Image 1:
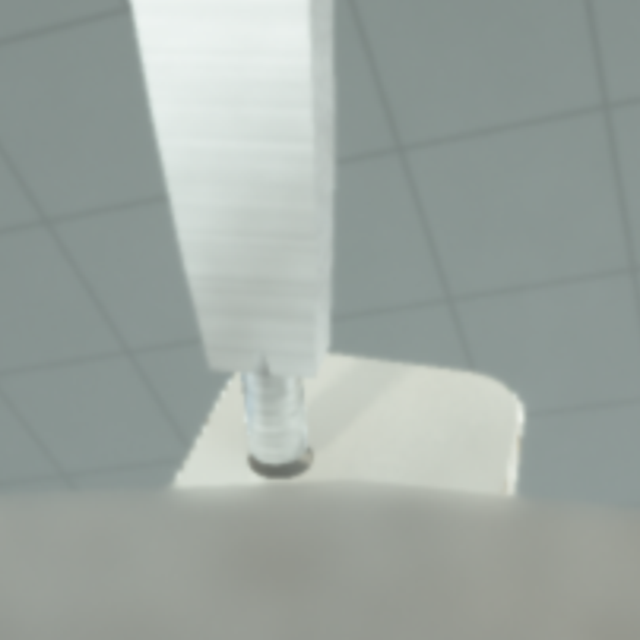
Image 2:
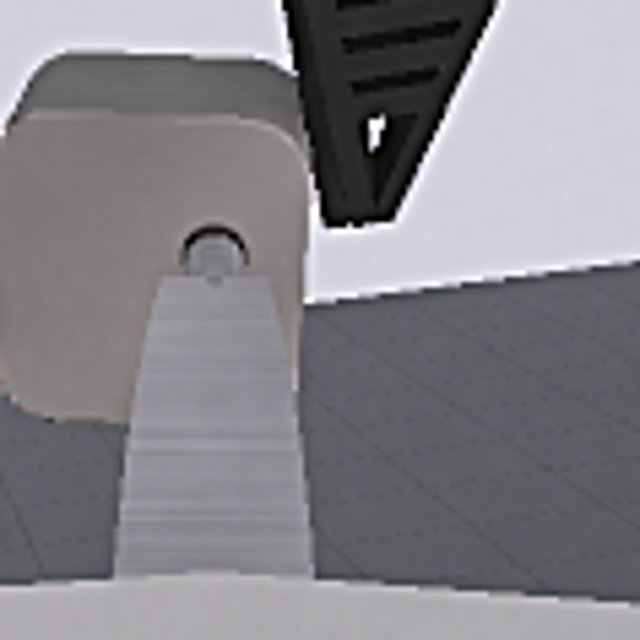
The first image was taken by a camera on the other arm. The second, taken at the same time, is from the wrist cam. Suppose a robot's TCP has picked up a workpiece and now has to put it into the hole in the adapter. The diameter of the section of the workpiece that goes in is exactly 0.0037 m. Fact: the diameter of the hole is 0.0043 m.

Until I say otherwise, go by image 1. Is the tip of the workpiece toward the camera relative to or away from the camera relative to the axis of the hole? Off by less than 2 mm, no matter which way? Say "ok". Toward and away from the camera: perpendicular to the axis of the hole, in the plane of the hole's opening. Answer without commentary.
ok

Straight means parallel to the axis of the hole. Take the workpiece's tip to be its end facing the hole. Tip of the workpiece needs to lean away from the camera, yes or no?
Yes

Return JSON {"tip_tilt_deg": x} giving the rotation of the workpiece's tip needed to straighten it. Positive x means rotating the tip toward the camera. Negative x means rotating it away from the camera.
{"tip_tilt_deg": -5}
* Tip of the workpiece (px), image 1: (279, 448)
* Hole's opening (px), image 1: (280, 458)
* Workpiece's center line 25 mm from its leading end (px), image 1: (239, 49)
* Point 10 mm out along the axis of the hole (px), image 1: (271, 329)
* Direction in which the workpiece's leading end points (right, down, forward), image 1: [0.04, 0.81, 0.59]
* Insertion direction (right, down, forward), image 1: [0.00, 0.75, 0.66]
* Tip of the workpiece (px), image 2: (214, 260)
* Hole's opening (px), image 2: (214, 256)
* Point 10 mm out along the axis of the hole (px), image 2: (205, 311)
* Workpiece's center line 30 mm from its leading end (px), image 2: (214, 498)
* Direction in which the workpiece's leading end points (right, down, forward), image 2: [0.01, -0.56, 0.83]
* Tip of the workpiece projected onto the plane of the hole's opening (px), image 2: (215, 256)
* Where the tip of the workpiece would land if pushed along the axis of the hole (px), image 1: (279, 457)
